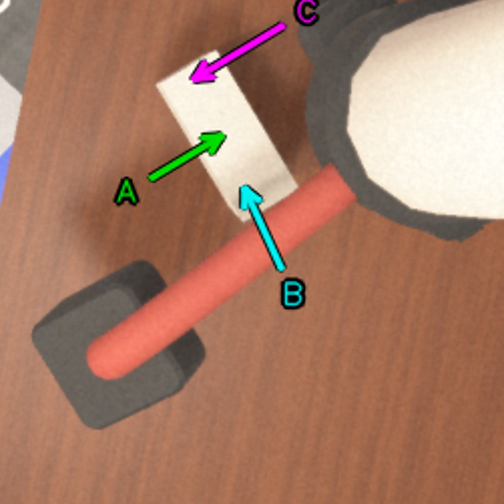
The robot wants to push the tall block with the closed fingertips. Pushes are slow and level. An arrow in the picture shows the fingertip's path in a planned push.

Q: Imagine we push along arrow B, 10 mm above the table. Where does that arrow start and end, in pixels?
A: From (281, 268) to (244, 189)

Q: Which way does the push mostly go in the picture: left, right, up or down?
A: up

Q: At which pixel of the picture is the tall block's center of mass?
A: (222, 133)

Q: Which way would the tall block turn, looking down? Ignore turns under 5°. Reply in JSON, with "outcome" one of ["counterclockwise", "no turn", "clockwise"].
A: {"outcome": "no turn"}
